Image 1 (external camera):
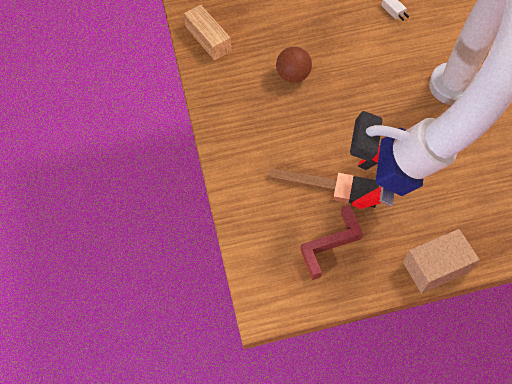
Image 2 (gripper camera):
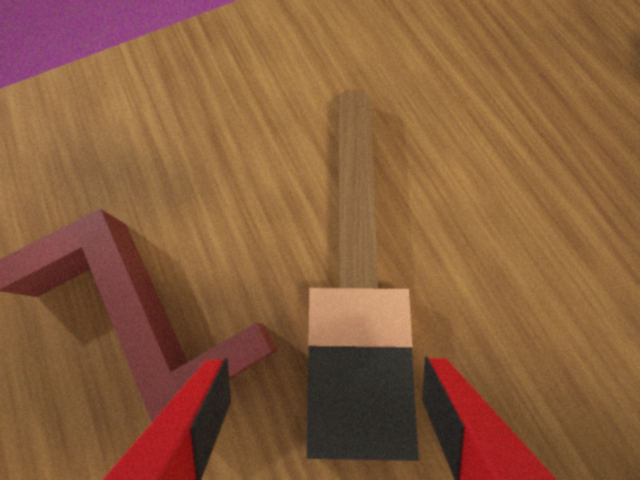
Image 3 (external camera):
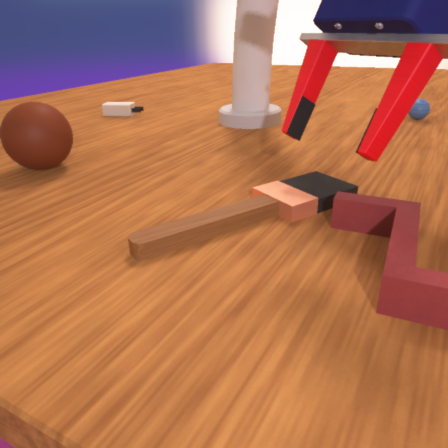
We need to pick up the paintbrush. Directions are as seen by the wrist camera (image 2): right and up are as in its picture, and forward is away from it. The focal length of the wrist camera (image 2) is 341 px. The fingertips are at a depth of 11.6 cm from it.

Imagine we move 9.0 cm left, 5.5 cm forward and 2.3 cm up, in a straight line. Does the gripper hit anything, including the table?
Yes

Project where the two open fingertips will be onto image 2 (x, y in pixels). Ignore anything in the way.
[79, 290] and [210, 289]
